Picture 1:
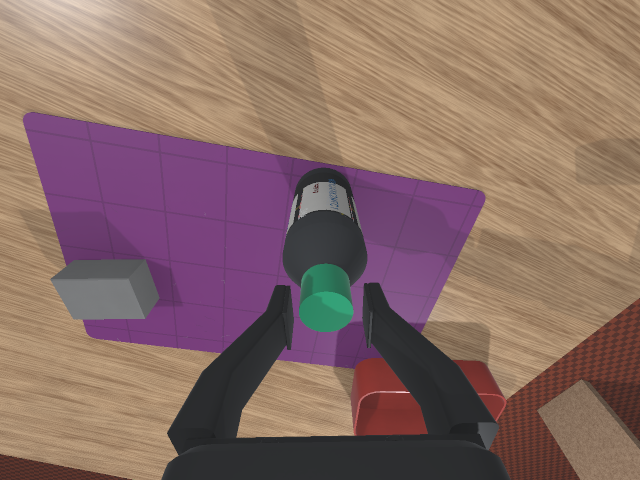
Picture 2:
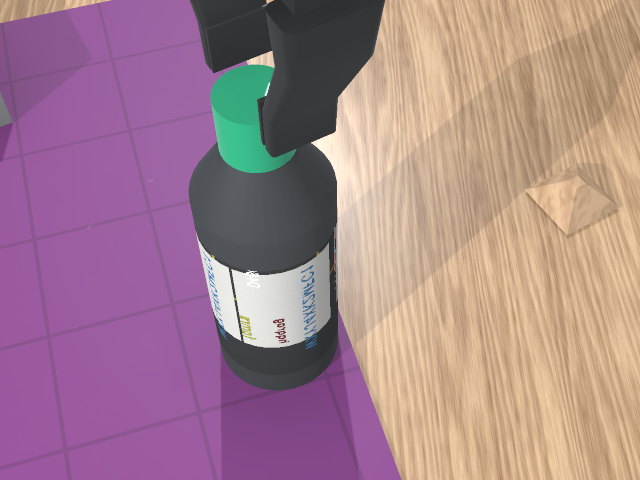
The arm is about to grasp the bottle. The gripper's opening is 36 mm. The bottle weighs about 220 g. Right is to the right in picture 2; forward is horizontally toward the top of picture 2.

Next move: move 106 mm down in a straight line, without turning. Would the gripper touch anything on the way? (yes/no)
yes
